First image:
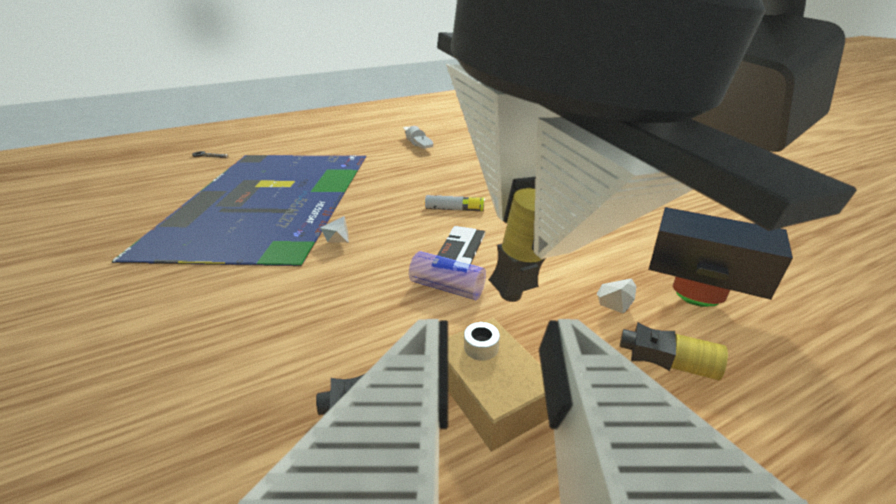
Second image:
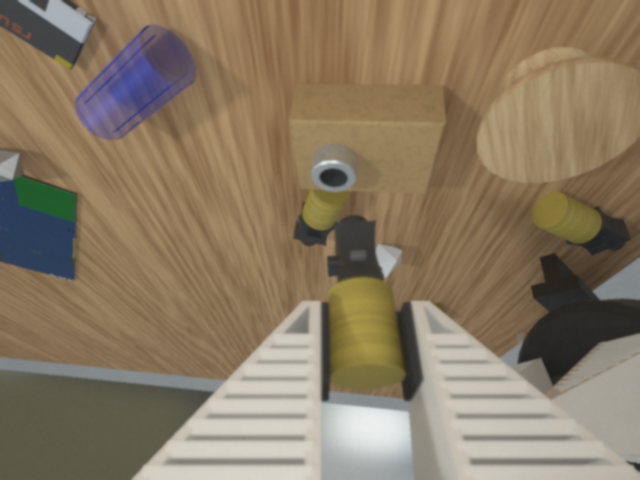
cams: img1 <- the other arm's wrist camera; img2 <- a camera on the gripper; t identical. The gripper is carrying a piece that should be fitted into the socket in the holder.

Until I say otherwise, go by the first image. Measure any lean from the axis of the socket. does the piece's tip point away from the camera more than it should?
yes
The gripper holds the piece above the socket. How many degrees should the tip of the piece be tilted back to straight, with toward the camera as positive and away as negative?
+2°
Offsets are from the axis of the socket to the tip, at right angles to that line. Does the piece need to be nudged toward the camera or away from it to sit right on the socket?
Away from it
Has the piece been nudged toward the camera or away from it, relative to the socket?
Toward it
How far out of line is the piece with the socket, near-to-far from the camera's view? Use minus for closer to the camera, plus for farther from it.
-1.5 mm
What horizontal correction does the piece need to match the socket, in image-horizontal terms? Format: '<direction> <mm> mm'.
left 10.2 mm
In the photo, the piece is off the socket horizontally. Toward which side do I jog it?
The left side
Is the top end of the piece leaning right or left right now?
Right
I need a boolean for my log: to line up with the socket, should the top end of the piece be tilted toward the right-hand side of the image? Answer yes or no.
no
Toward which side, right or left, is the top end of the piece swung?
right
